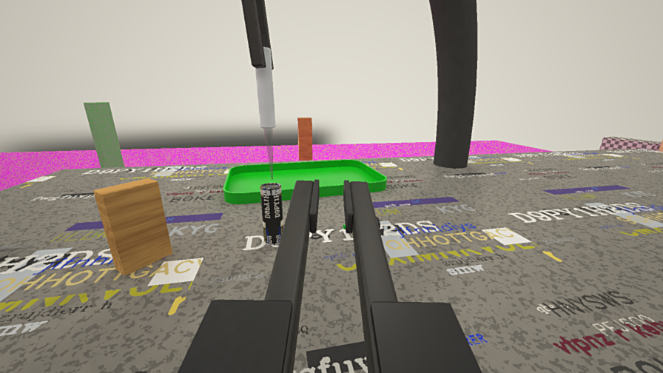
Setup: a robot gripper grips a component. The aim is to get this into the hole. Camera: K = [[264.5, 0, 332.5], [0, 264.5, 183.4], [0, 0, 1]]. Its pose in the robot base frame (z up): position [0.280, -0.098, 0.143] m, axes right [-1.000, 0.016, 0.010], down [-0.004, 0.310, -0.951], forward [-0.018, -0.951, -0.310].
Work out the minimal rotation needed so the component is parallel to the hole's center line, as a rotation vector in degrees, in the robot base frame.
[0, -1, 0]
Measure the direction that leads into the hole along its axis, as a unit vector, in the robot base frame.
[0.00, 0.00, -1.00]
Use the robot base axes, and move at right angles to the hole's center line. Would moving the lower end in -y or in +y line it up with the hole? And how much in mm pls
Can't tell exactly from this view: probably between 5 mm +y and 16 mm +y. I'd look again from closer, or from another side.
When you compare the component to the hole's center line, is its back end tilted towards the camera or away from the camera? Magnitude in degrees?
0°
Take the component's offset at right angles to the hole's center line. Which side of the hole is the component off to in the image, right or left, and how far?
Right, 2 mm
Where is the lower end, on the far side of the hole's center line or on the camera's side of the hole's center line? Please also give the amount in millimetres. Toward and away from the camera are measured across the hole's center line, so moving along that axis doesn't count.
Can't tell exactly from this view: probably between 2 mm to the camera's side and 12 mm to the far side. I'd look again from closer, or from another side.
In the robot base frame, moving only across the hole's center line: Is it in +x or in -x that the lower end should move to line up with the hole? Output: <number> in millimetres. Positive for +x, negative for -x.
0
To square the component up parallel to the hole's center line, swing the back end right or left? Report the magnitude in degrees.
Right, 1°
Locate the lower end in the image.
x=272, y=179
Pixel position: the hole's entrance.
x=270, y=185
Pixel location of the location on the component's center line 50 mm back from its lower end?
x=268, y=129
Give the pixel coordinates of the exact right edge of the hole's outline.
x=278, y=185
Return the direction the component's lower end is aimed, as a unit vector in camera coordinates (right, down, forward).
[0.00, 0.95, 0.31]
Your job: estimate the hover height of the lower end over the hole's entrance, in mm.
4 mm
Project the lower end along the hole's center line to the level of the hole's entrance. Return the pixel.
x=272, y=183
